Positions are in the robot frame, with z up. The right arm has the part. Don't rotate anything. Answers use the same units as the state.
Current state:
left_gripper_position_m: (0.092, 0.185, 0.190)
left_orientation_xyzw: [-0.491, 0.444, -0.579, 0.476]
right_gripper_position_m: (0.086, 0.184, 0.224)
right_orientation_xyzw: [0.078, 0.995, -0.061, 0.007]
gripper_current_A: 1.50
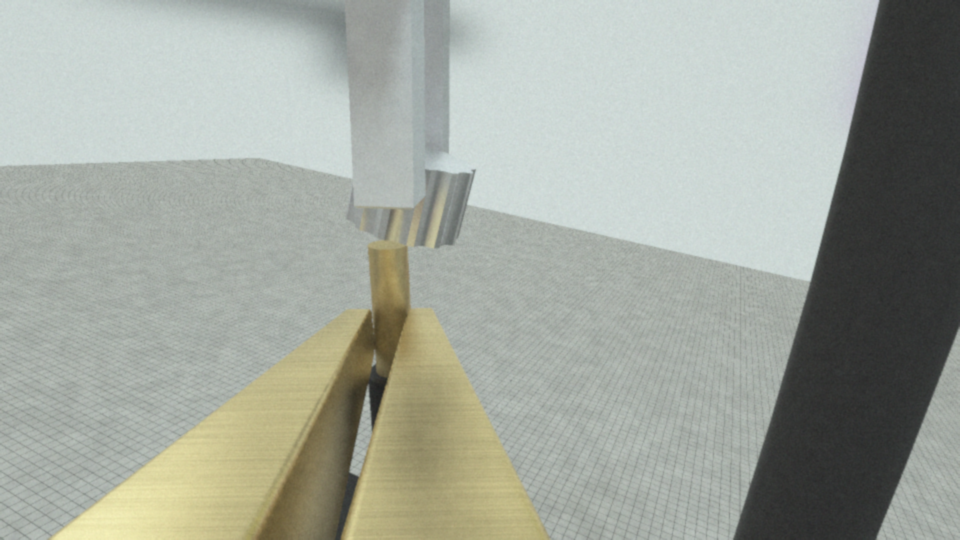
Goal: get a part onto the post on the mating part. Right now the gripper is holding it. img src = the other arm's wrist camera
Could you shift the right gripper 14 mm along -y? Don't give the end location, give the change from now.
(0.000, -0.014, 0.000)
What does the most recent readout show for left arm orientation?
[-0.491, 0.444, -0.579, 0.476]
